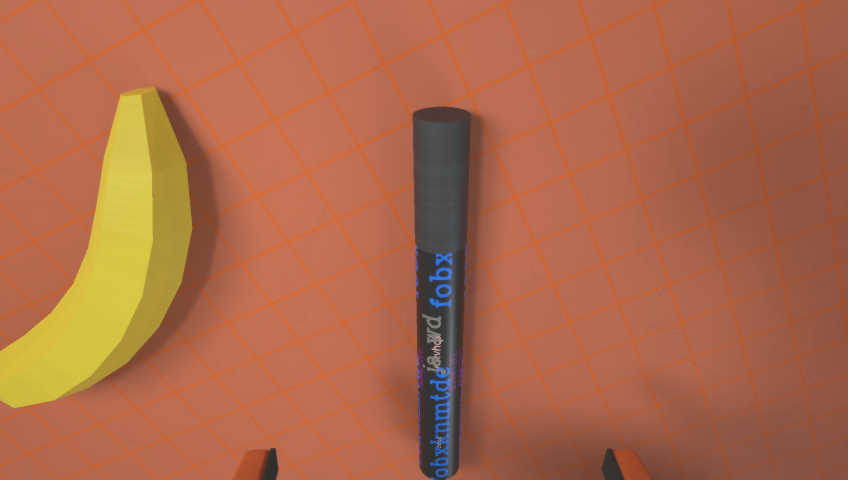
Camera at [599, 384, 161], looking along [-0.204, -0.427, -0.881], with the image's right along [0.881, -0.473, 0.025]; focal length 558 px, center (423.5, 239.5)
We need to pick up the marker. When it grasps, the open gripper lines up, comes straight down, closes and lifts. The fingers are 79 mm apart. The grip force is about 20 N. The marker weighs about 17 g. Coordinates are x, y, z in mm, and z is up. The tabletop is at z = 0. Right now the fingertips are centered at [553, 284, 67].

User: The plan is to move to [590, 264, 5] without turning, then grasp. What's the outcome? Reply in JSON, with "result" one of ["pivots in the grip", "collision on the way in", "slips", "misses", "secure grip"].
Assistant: {"result": "collision on the way in"}

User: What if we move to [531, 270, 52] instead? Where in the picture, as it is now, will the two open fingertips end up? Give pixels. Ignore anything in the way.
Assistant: [252, 470] and [530, 469]

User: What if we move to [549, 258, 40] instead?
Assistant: [334, 443] and [592, 443]
